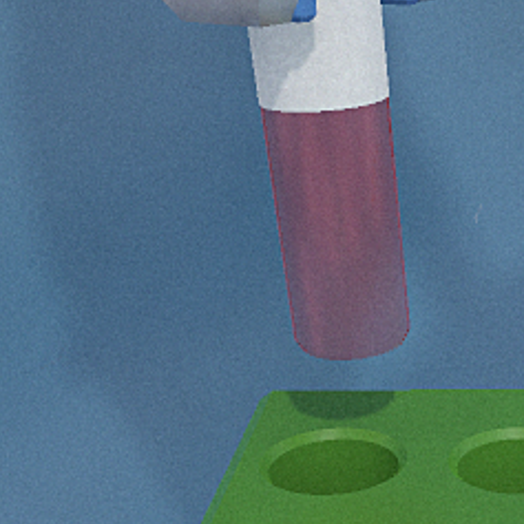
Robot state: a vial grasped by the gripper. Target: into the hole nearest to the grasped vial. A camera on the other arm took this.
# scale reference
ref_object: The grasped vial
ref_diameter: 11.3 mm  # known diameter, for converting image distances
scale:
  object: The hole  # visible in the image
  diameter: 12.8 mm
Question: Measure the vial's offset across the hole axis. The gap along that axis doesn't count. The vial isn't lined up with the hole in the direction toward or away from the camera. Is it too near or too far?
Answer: Too far
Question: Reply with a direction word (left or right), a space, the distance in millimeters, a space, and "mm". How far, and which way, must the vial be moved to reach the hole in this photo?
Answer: left 3 mm
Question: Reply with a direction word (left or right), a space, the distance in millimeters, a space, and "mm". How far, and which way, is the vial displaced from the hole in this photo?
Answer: right 3 mm
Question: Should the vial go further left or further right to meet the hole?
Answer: left
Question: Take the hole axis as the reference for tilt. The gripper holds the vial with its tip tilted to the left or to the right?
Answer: The tip is tilted to the right.
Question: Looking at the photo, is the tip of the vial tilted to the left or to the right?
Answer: To the right.
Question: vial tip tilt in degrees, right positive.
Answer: 2
